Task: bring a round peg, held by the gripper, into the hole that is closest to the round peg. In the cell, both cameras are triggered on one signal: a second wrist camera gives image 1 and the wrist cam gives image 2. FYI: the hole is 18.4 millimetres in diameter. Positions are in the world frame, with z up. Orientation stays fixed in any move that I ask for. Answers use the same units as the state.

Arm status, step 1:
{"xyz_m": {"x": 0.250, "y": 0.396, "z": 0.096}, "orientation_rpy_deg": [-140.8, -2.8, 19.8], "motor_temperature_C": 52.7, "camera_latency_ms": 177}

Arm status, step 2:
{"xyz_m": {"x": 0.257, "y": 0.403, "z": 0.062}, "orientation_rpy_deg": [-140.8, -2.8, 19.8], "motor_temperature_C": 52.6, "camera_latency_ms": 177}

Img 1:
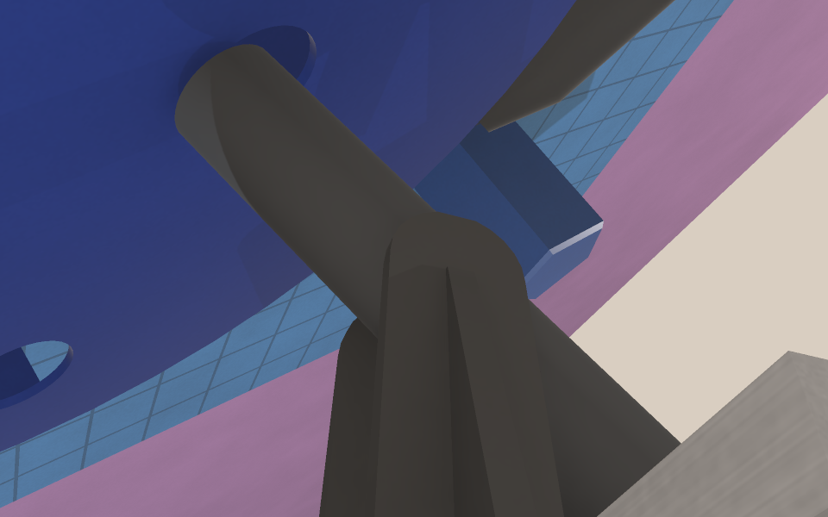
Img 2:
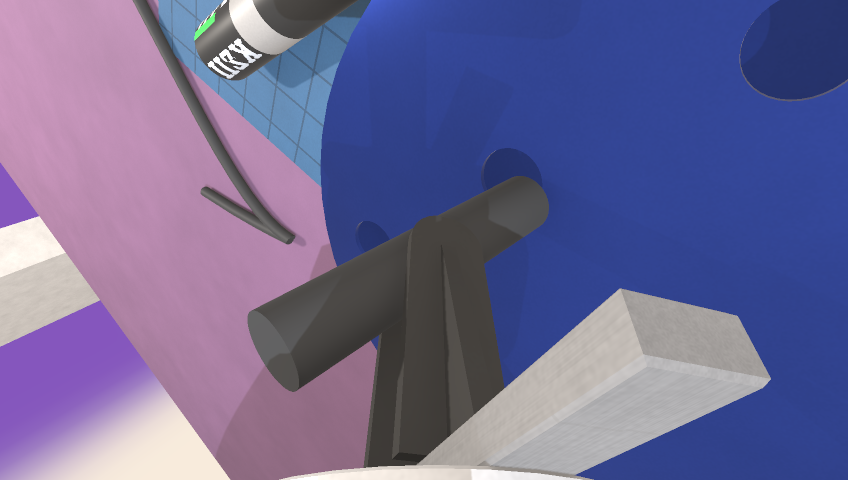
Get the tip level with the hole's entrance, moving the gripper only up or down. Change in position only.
{"x": 0.000, "y": 0.000, "z": -0.002}

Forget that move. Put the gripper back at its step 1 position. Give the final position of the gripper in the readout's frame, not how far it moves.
{"x": 0.250, "y": 0.396, "z": 0.096}
